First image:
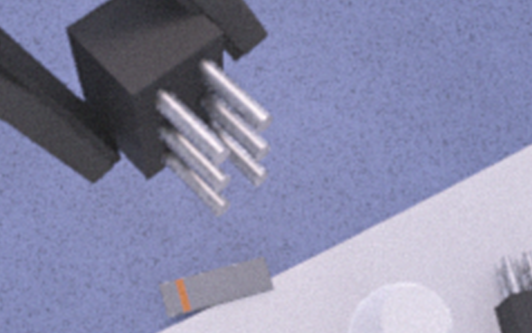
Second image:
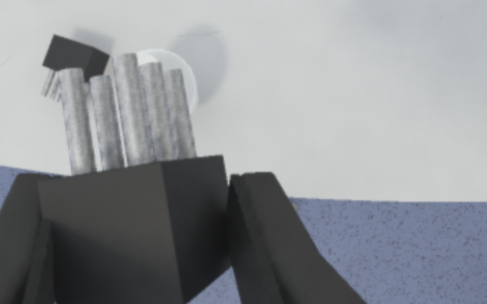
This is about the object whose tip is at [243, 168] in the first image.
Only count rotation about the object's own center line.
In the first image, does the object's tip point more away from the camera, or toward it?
toward

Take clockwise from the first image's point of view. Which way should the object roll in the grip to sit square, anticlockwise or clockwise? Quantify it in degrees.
anticlockwise, 27 degrees
